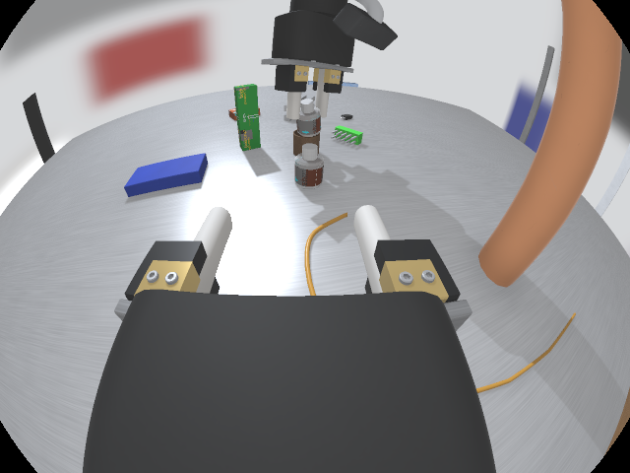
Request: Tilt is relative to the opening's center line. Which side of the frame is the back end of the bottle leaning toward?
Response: Left
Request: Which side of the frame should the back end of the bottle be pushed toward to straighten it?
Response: Right
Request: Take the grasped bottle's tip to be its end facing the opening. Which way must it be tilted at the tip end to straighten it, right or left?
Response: left
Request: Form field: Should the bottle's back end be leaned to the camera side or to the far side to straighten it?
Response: The back end should be leaned 14.5° to the far side.
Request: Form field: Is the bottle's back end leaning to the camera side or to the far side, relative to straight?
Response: The back end leans 14.5° to the camera side.
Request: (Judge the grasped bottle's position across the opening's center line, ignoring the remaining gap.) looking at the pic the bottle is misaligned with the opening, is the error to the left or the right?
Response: to the right
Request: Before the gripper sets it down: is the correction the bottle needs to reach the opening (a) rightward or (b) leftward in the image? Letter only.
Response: b
